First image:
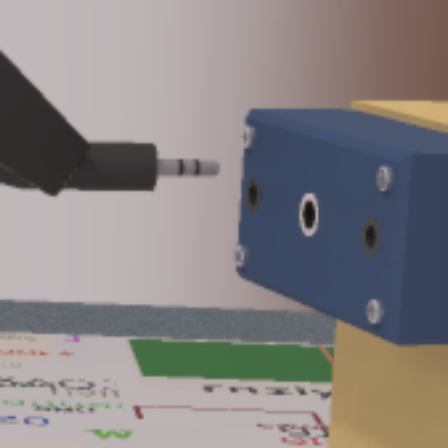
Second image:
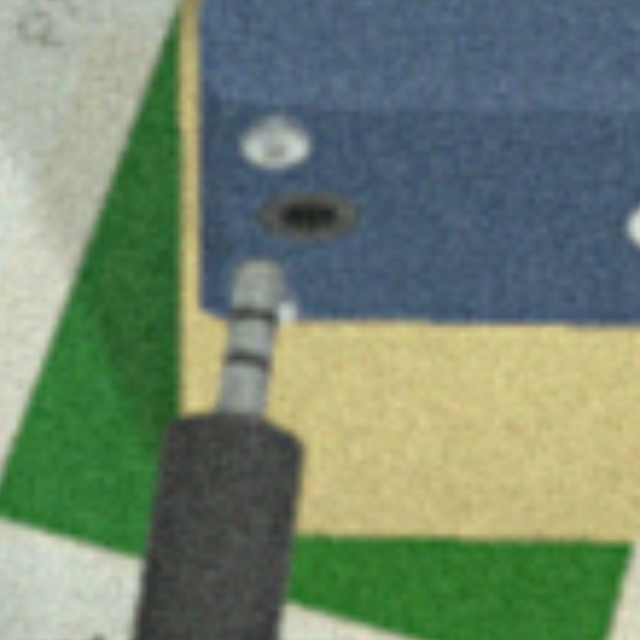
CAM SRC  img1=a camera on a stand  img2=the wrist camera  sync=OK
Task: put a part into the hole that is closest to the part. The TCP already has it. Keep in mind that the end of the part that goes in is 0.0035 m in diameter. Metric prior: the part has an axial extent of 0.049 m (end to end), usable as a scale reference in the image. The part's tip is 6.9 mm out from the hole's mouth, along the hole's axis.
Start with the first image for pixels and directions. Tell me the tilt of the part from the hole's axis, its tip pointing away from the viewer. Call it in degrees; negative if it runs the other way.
-7
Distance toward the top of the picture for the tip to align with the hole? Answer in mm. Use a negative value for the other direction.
-5
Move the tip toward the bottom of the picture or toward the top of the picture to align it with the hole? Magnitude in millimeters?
5 mm down
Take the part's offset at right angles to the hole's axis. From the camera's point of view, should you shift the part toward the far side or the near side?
The near side
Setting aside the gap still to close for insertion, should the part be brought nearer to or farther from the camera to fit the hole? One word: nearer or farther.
nearer
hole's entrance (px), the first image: [253, 194]
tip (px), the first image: [217, 168]
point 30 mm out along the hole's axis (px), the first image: [117, 194]
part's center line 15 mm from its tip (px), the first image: [147, 167]
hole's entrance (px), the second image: [308, 216]
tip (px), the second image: [262, 266]
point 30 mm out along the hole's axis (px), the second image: [305, 595]
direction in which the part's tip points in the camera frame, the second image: [0.14, -0.90, 0.41]
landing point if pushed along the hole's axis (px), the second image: [263, 181]
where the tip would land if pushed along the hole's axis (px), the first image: [248, 168]
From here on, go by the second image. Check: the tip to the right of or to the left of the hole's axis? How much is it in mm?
3 mm left
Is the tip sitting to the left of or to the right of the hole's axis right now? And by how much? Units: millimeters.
3 mm left
